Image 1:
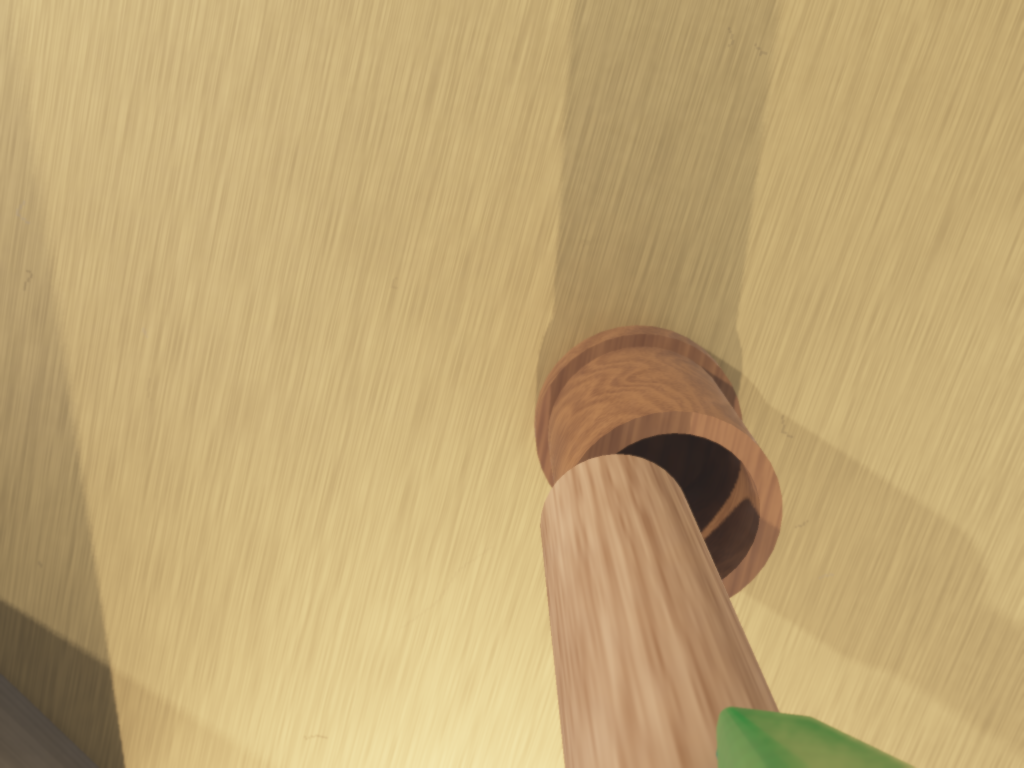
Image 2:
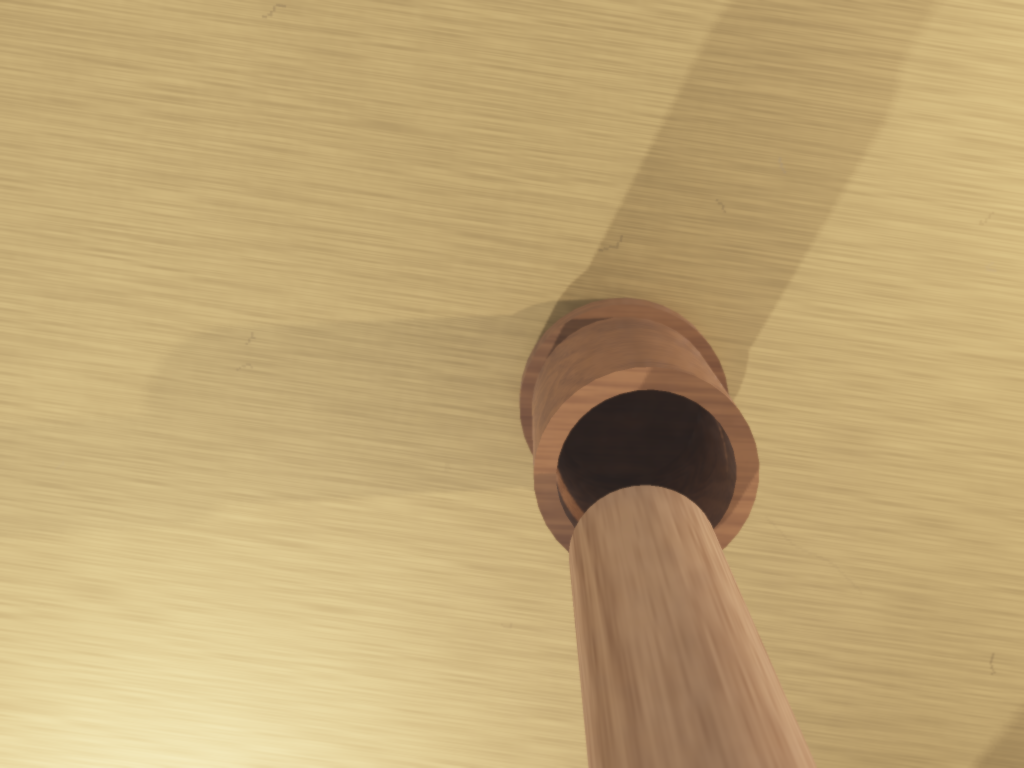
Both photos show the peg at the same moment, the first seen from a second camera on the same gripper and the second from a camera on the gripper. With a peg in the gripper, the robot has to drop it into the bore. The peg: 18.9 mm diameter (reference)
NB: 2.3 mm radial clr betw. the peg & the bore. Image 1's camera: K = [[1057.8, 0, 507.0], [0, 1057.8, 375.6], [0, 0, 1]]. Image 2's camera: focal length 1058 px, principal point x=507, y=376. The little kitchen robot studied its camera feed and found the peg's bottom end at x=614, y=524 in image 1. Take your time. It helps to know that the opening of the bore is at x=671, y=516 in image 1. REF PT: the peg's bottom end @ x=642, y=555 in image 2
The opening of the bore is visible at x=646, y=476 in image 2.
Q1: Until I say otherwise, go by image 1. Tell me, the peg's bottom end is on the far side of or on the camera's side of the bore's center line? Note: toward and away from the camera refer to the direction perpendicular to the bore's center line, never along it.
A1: camera's side
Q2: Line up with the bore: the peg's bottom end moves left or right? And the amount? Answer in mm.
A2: right, 7.2 mm
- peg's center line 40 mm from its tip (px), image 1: x=664, y=711
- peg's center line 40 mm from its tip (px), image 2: x=690, y=739
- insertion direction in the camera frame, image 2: [0.02, -0.25, 0.97]
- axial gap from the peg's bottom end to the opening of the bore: 6.2 mm
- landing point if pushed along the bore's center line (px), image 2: x=637, y=535
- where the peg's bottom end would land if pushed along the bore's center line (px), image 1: x=609, y=504
